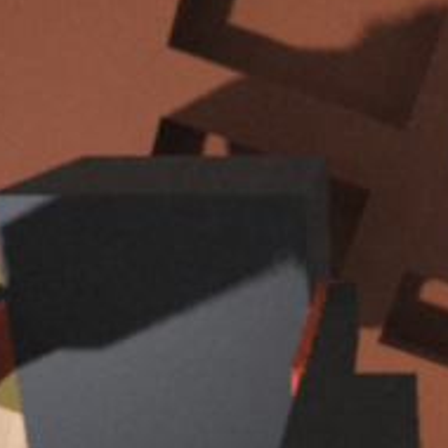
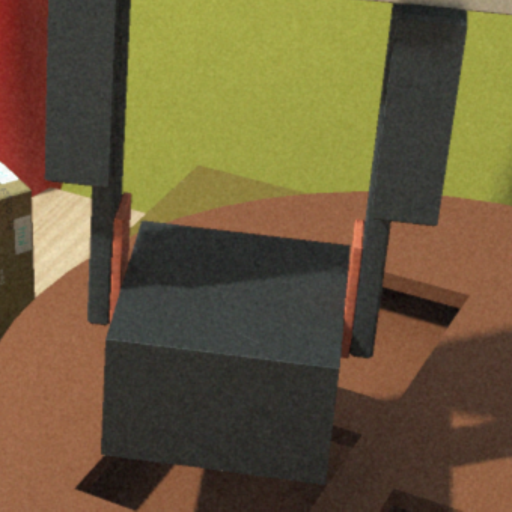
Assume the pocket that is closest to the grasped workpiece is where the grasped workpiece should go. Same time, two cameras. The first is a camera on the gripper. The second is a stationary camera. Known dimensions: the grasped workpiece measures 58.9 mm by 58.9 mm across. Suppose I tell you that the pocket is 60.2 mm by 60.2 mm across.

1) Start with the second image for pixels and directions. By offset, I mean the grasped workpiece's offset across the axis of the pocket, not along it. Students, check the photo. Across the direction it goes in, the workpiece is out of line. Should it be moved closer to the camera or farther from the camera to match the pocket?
Closer
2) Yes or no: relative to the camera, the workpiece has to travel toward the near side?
Yes
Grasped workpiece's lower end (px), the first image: (213, 269)
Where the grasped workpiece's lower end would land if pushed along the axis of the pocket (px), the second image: (222, 456)
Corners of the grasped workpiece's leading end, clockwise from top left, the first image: (84, 155), (327, 155), (333, 375), (109, 375)
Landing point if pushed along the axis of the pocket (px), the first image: (235, 245)
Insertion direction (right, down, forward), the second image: [-0.01, 0.88, 0.47]
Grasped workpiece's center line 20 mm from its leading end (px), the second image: (229, 342)
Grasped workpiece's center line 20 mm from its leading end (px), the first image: (188, 303)
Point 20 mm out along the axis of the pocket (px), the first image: (212, 278)
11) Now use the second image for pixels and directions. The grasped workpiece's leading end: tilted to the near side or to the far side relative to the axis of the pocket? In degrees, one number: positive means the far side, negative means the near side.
1
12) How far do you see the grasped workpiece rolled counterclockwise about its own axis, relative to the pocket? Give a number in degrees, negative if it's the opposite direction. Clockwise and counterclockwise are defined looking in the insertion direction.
20
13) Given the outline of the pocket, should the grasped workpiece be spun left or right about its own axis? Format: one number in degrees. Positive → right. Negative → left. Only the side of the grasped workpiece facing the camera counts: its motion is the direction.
-20
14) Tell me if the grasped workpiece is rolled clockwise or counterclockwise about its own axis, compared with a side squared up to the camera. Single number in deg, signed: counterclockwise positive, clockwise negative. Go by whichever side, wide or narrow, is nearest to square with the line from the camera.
-3
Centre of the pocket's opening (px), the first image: (235, 251)
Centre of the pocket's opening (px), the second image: (221, 461)
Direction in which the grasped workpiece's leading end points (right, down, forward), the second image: [-0.05, 0.88, 0.48]
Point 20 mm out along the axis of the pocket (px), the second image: (223, 402)
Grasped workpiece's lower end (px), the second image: (224, 401)
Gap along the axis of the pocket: 19.0 mm
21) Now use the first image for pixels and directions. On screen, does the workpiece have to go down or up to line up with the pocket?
Down
